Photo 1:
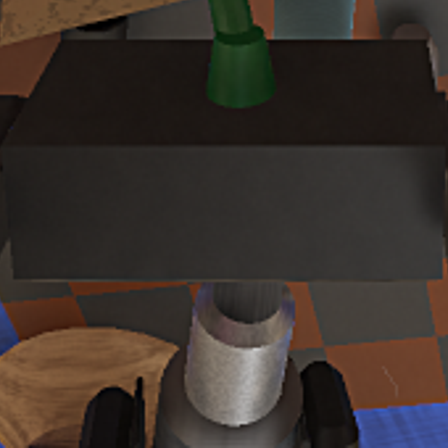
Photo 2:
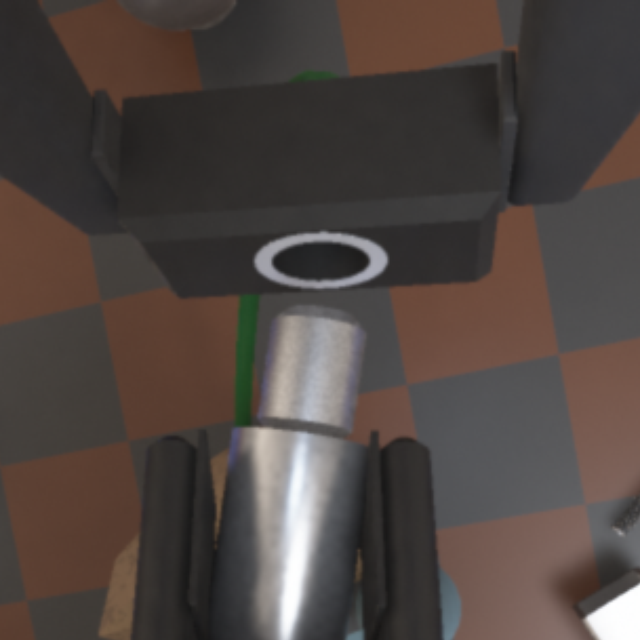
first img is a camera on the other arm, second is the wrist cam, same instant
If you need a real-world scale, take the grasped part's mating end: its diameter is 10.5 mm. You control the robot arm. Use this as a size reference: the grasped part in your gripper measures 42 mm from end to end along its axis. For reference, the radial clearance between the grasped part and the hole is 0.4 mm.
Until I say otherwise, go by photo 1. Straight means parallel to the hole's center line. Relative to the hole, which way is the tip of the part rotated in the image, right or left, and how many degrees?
Right, 8 degrees
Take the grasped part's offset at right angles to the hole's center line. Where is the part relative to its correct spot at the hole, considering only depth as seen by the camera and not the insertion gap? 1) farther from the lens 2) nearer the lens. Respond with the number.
2
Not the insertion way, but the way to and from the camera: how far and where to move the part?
2 mm farther from the camera
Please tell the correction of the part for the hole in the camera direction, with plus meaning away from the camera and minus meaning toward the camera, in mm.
+2 mm
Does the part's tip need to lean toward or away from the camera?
It needs to lean away from the camera.
